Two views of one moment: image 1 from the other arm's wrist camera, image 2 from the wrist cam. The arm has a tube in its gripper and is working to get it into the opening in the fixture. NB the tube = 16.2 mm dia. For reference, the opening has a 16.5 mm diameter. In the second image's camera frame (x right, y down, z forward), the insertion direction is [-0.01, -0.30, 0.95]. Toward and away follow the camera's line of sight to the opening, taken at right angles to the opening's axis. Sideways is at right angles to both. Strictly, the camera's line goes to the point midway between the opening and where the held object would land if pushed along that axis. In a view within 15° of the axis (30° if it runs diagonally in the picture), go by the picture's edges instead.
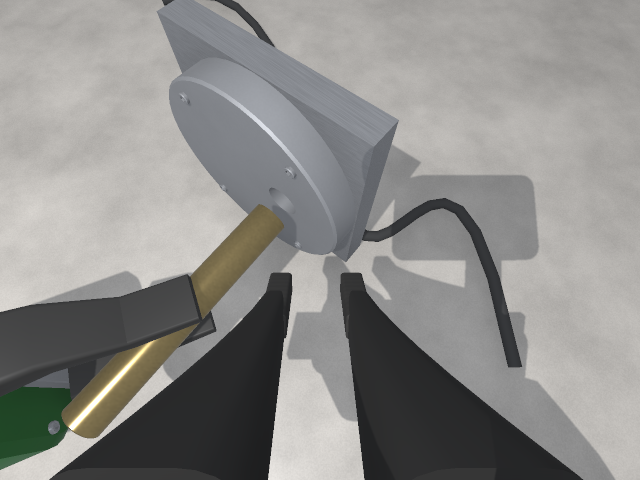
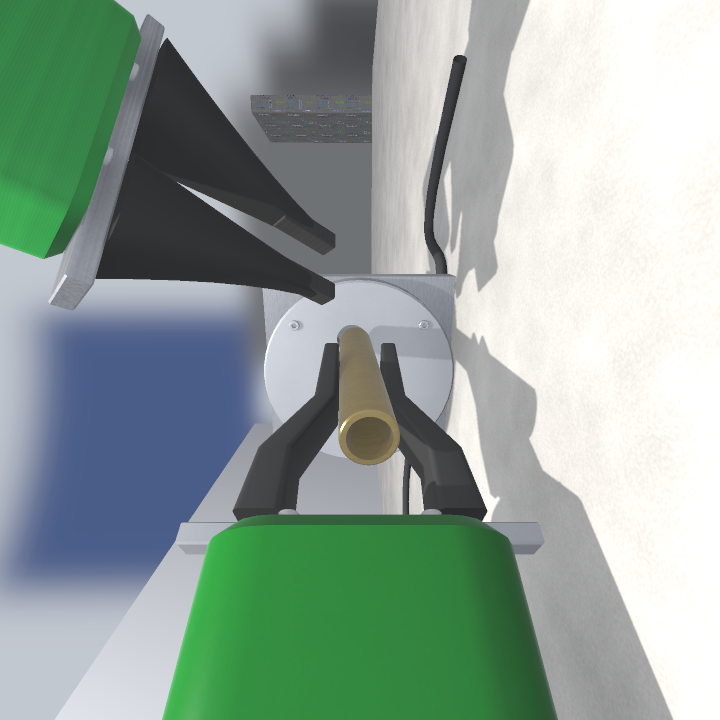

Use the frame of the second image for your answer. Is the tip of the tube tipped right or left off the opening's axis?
Left

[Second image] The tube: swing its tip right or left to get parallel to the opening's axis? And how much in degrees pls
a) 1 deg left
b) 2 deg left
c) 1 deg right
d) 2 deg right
d

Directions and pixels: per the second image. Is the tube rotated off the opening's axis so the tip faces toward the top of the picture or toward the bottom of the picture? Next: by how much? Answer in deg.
1 deg down

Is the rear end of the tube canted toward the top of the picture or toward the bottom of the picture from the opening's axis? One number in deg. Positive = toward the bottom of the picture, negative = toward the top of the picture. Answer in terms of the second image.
-1

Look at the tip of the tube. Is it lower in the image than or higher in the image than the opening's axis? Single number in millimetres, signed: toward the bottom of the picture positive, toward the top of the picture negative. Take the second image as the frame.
-1

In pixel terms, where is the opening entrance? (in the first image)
(282, 201)

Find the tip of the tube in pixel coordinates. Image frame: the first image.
(270, 216)

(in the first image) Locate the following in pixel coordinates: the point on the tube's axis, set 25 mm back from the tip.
(233, 256)

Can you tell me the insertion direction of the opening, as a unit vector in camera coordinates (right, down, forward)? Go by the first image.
[0.63, -0.70, 0.33]

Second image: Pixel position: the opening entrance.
(352, 339)

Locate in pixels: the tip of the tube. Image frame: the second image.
(355, 342)

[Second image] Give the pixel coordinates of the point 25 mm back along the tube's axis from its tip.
(357, 355)

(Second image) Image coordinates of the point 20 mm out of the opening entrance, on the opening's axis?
(351, 349)

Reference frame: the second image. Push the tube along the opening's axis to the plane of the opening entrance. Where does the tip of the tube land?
(355, 338)

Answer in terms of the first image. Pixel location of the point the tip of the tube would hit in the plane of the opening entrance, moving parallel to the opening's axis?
(283, 203)

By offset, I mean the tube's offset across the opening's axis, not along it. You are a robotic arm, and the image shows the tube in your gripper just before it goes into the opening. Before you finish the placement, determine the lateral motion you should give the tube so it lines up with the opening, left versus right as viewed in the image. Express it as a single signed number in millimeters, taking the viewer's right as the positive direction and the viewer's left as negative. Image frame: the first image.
-1 mm

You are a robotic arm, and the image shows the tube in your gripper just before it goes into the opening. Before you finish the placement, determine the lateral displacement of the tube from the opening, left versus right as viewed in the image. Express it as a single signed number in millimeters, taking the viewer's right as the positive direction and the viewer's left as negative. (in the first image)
+1 mm
